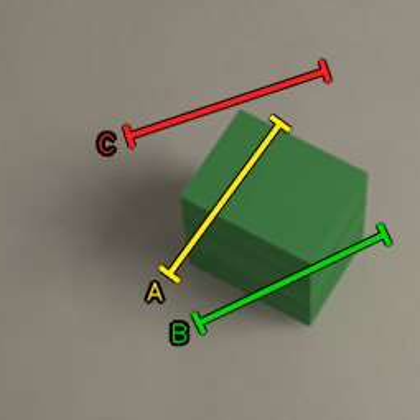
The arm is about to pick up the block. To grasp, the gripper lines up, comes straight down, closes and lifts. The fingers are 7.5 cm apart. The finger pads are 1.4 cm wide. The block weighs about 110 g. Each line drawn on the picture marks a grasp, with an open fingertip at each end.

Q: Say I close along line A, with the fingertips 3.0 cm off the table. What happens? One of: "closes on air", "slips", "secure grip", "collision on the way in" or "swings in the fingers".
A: secure grip
